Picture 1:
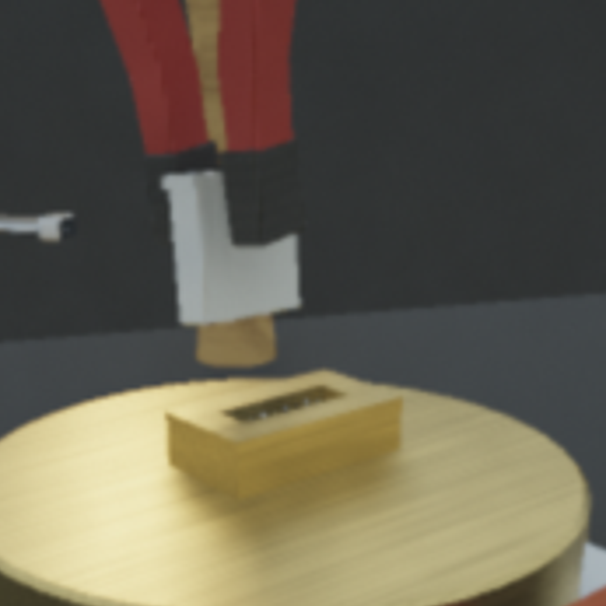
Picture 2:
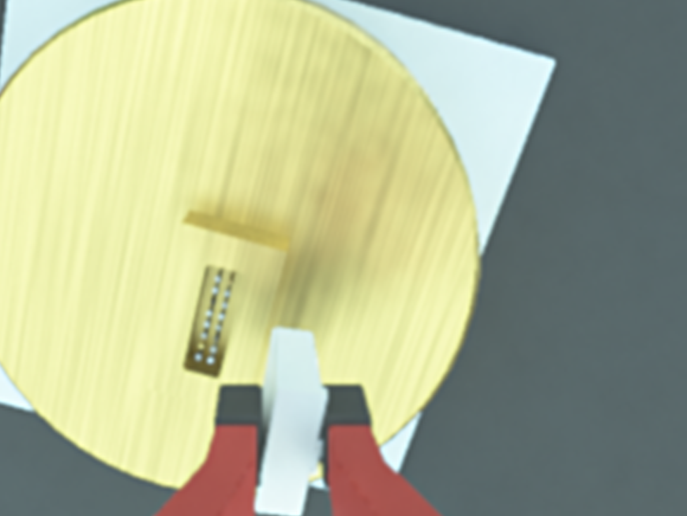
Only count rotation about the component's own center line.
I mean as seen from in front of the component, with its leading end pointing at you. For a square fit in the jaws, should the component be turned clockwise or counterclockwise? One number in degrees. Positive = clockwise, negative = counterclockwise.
9
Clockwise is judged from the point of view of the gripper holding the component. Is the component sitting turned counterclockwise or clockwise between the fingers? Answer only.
Clockwise
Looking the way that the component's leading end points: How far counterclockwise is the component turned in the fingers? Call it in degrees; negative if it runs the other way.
-9
